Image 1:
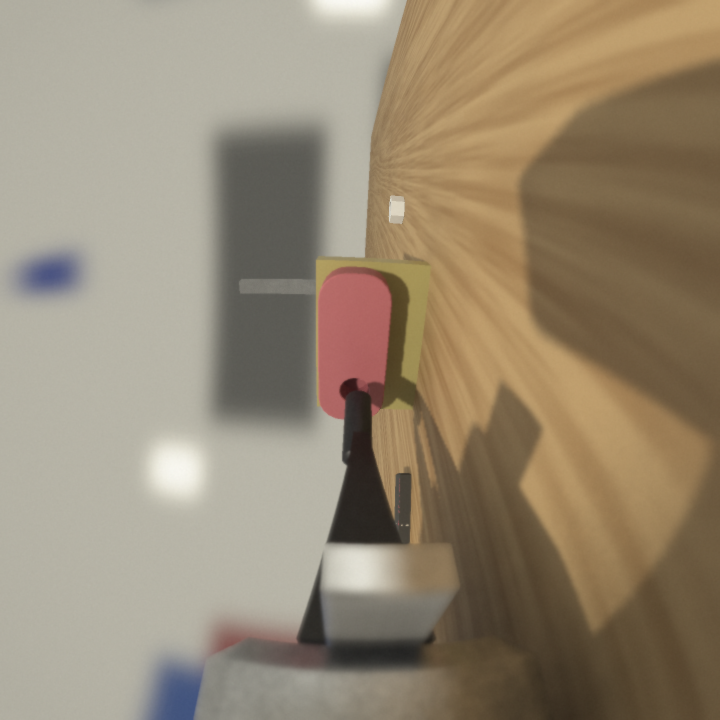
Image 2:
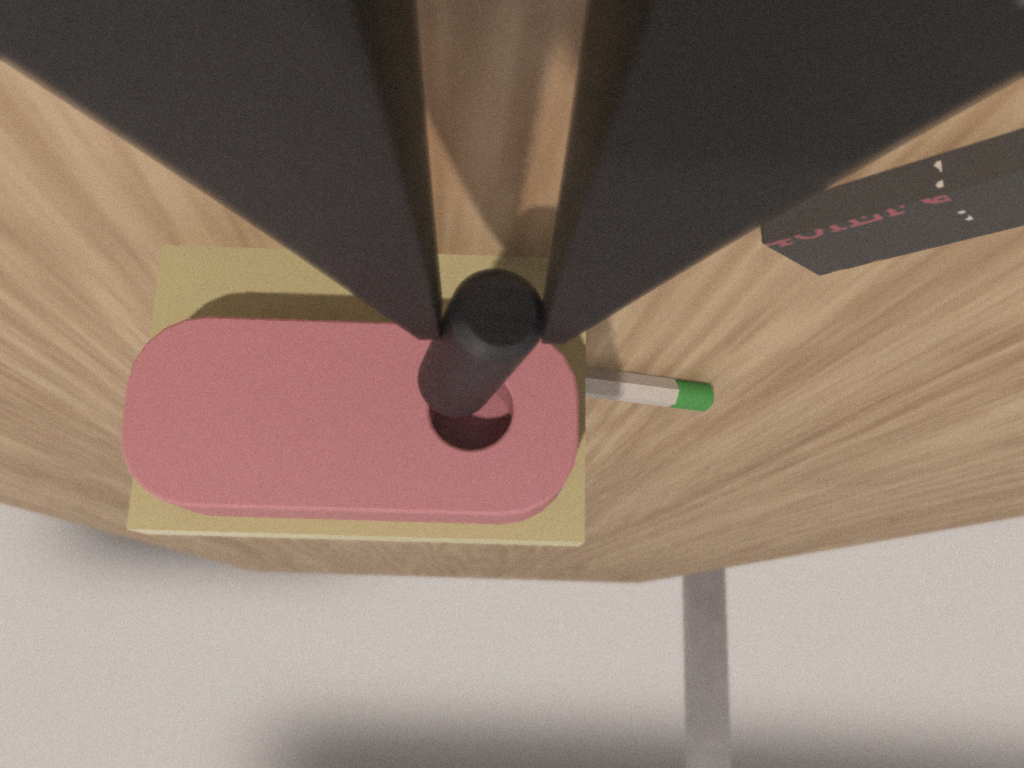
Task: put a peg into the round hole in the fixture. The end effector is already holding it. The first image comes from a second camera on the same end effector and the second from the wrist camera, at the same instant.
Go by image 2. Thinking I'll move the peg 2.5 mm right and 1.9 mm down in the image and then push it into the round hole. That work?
Not yet. Swing the peg's back end 10° left, pivoting on its leading end. Then make that move, and guide it straight in.
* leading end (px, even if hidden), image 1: (358, 397)
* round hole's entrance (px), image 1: (354, 391)
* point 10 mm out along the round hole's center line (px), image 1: (354, 402)
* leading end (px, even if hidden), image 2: (454, 381)
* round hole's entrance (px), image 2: (471, 407)
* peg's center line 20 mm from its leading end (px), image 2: (476, 347)
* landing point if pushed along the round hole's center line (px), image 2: (456, 396)
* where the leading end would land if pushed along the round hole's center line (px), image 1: (358, 386)

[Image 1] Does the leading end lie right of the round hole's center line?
yes
